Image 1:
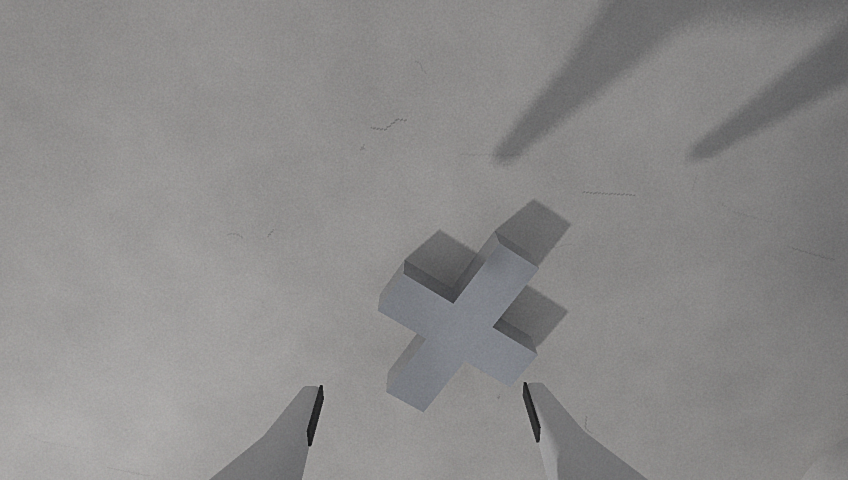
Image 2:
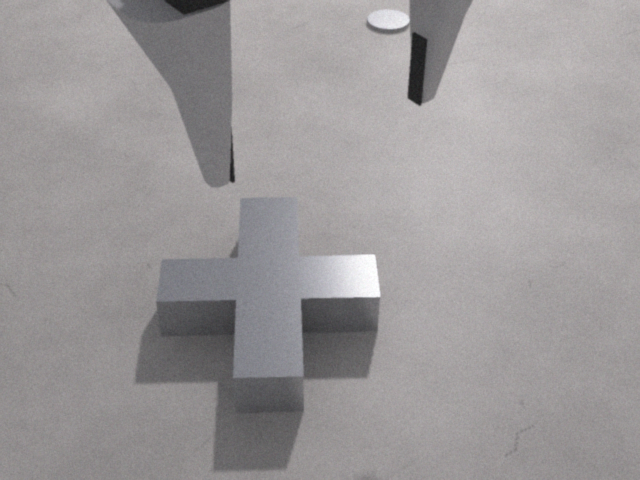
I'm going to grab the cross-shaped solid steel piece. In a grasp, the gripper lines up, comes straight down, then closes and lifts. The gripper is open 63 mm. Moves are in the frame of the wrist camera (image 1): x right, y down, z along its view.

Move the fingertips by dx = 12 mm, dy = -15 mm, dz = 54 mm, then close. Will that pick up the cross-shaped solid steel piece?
Yes.

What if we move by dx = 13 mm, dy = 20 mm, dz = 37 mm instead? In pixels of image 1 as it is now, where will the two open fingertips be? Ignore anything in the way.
(374, 414) and (537, 412)
